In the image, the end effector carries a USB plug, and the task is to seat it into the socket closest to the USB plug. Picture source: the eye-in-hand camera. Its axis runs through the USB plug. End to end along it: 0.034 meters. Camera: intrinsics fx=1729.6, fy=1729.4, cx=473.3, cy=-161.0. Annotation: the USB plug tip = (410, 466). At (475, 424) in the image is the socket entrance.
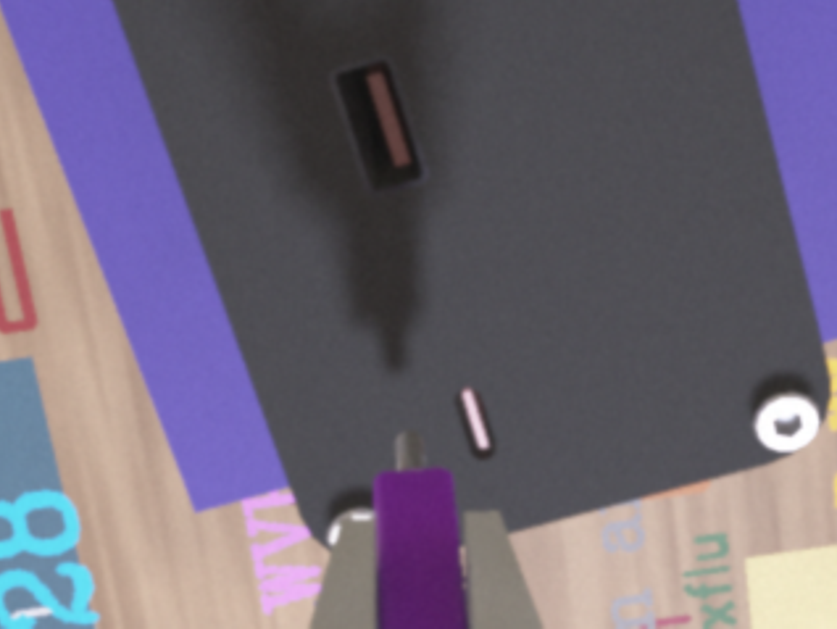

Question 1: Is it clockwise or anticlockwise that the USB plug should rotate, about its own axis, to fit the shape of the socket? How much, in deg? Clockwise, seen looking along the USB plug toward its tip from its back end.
Anticlockwise, 15°

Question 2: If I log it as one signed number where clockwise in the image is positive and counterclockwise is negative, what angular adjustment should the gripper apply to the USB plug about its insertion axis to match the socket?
-15°

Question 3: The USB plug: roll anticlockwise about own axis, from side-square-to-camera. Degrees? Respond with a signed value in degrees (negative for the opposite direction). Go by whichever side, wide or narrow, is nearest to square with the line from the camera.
-2

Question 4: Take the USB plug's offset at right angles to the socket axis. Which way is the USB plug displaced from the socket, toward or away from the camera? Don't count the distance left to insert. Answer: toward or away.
toward

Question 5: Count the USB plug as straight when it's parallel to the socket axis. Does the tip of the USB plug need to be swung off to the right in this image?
Yes.
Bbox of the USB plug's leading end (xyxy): [396, 428, 424, 503]
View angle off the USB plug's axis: 38°
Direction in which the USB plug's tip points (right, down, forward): [-0.08, -0.30, 0.95]

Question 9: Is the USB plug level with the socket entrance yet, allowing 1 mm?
No
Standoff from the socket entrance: 9 mm
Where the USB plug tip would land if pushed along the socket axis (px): (408, 409)
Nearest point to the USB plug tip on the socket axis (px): (480, 481)
